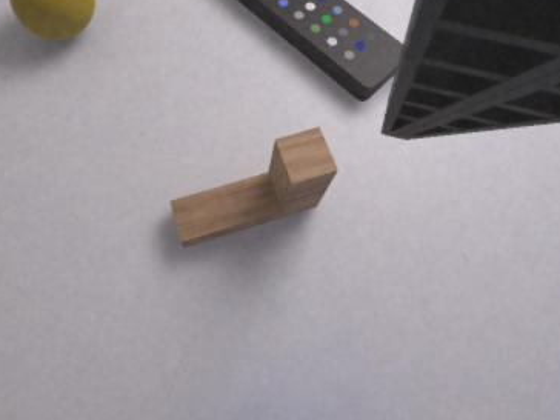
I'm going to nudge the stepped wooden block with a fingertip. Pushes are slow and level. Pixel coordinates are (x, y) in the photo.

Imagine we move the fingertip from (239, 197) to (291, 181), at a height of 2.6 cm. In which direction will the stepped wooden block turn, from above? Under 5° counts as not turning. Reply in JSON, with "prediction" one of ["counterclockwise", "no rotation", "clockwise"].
{"prediction": "no rotation"}
